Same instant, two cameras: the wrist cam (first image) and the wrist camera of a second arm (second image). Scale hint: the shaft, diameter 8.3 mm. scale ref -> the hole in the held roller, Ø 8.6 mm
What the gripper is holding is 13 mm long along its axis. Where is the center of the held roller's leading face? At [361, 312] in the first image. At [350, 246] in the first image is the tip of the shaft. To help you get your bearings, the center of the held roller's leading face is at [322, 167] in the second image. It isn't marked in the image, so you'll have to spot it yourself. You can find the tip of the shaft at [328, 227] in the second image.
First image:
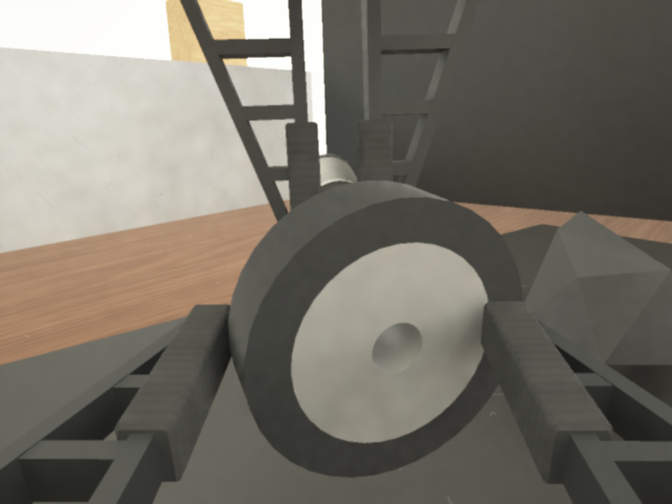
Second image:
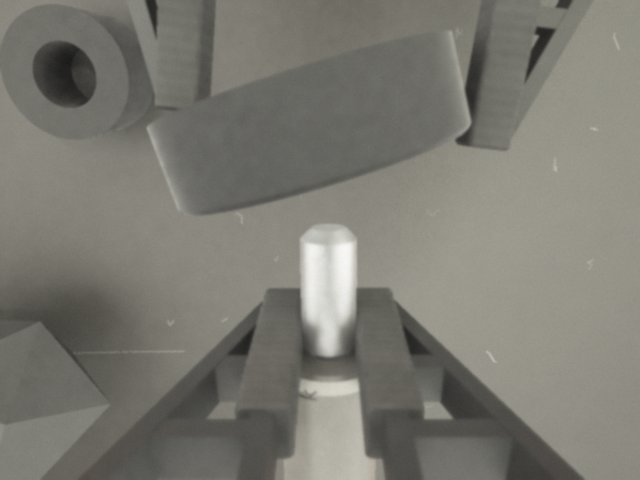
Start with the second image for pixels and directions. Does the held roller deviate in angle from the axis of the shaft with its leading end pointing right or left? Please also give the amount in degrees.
right, 16°

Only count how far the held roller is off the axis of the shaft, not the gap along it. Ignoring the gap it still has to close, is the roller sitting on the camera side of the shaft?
No

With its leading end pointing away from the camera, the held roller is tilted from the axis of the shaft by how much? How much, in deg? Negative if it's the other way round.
0

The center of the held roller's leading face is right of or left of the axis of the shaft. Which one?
left

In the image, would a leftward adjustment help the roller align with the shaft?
No
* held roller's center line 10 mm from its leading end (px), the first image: [387, 338]
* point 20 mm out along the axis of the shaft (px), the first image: [367, 292]
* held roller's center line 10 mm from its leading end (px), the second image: [304, 105]
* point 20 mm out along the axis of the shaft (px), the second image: [327, 83]
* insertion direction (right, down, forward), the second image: [0.01, 0.97, 0.25]
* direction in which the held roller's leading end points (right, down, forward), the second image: [0.29, 0.93, 0.24]
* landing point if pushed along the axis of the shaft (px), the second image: [323, 214]
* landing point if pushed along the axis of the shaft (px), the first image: [356, 293]
